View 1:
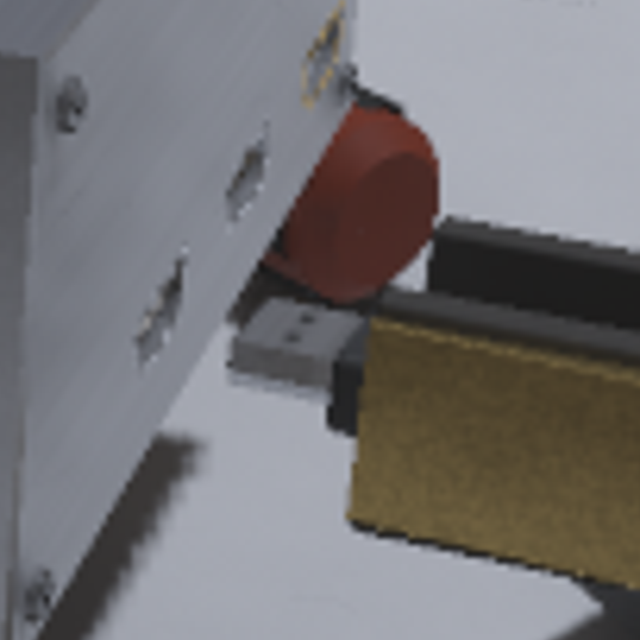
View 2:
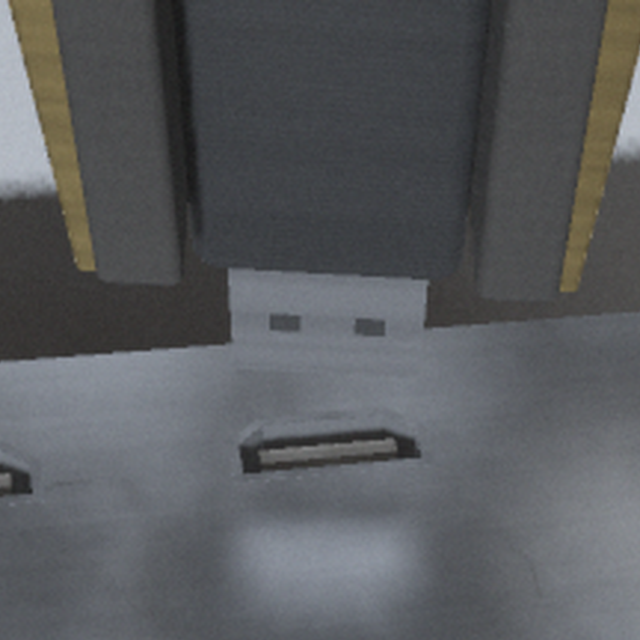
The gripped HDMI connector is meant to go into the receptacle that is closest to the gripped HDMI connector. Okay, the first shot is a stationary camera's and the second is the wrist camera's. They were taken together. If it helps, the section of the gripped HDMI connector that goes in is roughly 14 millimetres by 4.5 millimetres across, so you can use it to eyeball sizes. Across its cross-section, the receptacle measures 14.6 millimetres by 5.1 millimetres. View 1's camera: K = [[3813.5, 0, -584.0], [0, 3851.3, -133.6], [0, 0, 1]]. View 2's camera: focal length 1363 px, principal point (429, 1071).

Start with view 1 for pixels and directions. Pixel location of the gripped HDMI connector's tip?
(246, 343)
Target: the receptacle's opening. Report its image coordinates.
(160, 317)
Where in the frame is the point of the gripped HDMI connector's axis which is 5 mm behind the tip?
(304, 355)
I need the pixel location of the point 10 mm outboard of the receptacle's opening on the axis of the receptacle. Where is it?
(276, 340)
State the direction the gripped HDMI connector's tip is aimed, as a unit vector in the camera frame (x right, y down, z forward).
[-0.90, -0.15, 0.41]
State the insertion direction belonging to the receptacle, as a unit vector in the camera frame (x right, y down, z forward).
[-0.90, -0.15, 0.40]
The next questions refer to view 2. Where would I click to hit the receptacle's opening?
(328, 443)
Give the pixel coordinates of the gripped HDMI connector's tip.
(327, 354)
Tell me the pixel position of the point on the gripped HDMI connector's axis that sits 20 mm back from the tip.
(331, 75)
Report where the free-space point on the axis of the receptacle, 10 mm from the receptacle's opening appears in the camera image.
(328, 333)
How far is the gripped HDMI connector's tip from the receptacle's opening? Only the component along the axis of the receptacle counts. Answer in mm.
7.5 mm
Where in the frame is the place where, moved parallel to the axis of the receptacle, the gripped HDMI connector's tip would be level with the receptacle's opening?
(327, 436)
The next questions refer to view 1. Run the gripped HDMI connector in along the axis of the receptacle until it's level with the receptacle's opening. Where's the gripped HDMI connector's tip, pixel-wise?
(159, 325)
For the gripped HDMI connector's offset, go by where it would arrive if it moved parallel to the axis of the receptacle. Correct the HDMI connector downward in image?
No
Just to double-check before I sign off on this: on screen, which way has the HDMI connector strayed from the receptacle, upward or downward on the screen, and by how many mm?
Downward, 0.7 mm
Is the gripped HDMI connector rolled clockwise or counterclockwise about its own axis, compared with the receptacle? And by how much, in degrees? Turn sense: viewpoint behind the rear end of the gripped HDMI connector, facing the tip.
Clockwise, 9.7°
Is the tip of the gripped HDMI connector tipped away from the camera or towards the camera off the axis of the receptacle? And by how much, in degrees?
Away, 0.7°
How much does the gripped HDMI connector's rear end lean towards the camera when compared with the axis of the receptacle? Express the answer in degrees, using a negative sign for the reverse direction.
+0.7
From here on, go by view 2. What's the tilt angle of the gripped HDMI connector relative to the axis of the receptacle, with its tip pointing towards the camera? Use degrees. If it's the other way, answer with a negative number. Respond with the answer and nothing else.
+0.1
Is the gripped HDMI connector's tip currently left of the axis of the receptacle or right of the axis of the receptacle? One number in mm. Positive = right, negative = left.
-0.1
